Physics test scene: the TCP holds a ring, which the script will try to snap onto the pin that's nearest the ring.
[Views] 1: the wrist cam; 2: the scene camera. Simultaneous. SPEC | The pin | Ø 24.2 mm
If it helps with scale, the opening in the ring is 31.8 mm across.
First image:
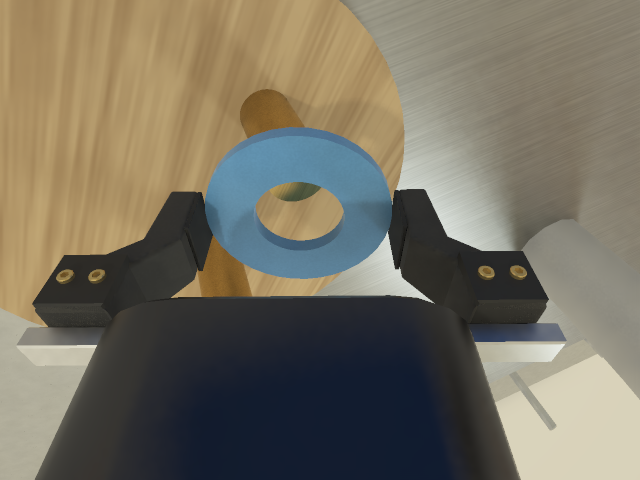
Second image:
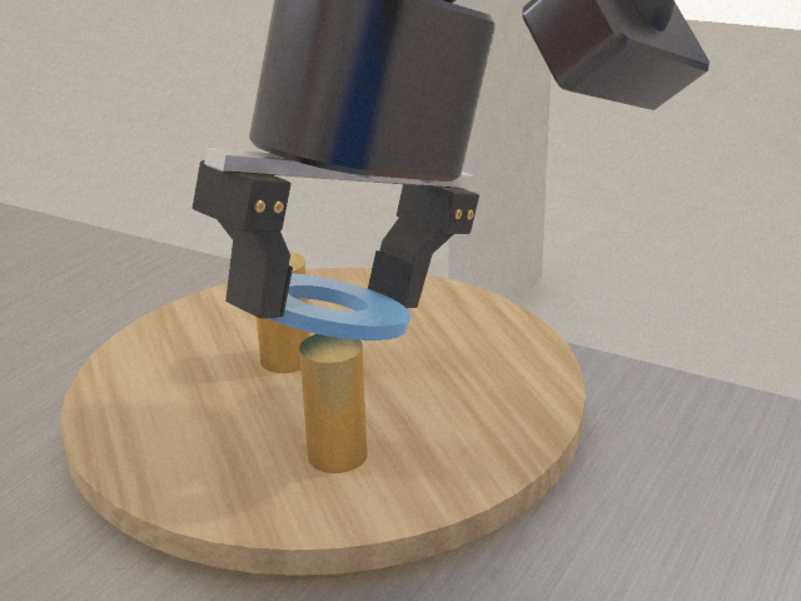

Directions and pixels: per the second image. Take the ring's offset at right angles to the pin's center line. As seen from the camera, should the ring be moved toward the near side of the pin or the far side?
near
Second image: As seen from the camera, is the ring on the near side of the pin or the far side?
far
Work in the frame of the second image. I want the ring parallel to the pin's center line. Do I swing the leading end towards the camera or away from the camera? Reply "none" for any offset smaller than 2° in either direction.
away
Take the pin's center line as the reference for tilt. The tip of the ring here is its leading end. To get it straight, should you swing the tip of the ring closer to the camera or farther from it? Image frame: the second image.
farther
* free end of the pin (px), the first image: (298, 175)
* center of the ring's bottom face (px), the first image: (299, 208)
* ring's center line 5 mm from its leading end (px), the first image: (299, 218)
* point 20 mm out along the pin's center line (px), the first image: (315, 208)
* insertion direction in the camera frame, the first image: [-0.33, -0.66, 0.68]
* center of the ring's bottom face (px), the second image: (324, 311)
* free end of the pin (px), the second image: (331, 346)
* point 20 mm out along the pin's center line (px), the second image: (328, 299)
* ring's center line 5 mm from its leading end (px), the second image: (327, 299)
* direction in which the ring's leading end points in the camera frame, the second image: [-0.21, 0.95, 0.23]
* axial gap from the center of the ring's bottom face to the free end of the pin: 1.16 cm
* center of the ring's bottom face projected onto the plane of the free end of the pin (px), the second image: (326, 338)
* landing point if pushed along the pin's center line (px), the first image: (290, 190)
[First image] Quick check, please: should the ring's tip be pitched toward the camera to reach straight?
Yes
